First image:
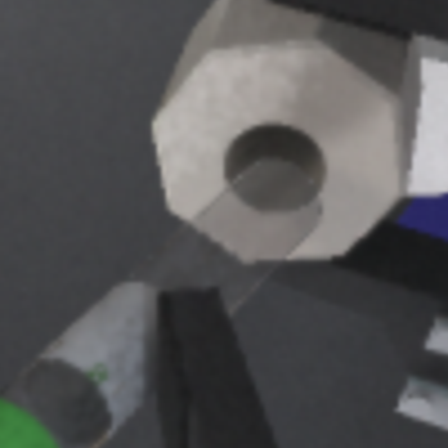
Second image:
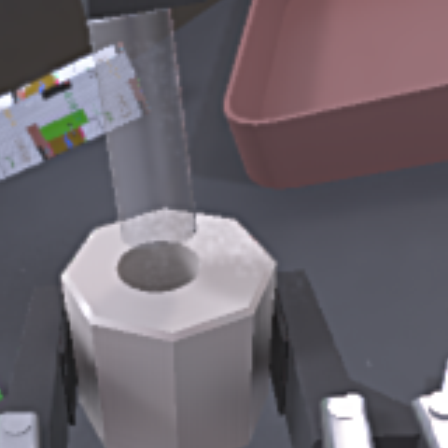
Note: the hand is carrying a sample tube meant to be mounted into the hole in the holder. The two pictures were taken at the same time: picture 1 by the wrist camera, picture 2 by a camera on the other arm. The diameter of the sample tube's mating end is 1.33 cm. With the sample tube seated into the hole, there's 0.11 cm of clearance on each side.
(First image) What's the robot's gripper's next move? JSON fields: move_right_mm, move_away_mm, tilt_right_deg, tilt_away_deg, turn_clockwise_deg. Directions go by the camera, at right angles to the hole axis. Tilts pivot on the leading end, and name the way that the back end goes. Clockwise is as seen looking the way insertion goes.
{"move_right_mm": -2.4, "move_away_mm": 0.5, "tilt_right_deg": 20, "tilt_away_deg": -4, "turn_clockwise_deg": 0}
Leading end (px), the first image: (283,196)
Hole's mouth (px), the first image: (274,169)
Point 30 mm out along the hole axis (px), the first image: (242,277)
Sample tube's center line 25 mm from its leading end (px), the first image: (196,279)
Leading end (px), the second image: (160,238)
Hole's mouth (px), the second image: (158,265)
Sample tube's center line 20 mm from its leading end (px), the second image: (144,125)
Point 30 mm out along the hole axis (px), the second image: (150,118)
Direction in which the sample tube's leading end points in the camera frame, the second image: [0.17, 0.92, 0.36]
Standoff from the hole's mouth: 0.8 cm
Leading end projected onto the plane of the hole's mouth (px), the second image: (162,273)
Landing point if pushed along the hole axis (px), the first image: (290,170)
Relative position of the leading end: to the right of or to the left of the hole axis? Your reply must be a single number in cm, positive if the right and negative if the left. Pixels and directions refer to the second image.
0.1
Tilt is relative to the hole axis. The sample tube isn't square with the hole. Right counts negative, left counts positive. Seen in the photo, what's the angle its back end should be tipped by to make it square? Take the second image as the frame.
-5°
